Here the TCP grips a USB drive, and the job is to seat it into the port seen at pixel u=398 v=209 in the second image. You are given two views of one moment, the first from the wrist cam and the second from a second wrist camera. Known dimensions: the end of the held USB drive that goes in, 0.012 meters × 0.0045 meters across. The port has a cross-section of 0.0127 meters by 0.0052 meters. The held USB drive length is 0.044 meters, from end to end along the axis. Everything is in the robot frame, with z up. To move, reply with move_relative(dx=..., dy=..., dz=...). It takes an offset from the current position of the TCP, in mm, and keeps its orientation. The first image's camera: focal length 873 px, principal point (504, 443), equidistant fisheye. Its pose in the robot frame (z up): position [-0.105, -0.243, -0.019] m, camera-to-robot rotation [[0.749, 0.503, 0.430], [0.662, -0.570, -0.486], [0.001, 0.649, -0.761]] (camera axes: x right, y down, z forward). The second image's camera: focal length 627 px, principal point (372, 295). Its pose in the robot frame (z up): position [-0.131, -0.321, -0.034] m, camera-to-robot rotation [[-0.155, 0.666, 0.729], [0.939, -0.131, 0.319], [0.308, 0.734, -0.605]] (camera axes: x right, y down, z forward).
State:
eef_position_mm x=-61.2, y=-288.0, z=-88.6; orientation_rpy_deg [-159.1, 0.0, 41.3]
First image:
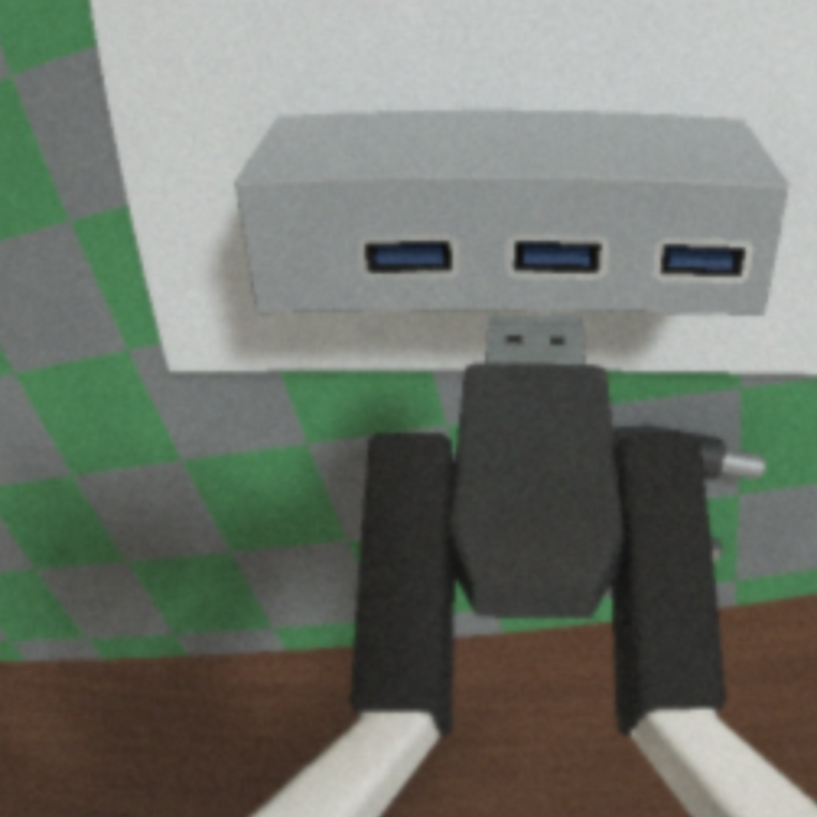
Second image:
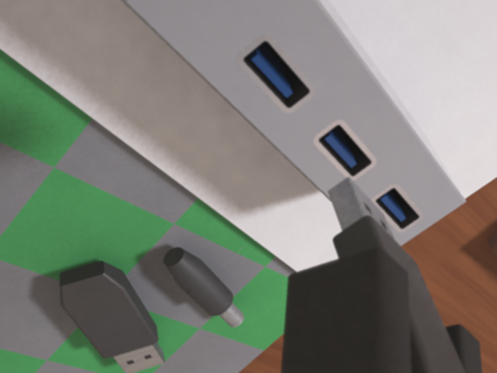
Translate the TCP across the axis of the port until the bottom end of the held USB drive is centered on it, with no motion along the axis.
move_relative(dx=18.1, dy=17.6, dz=0.0)

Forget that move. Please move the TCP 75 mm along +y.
move_relative(dx=0.0, dy=75.0, dz=0.0)
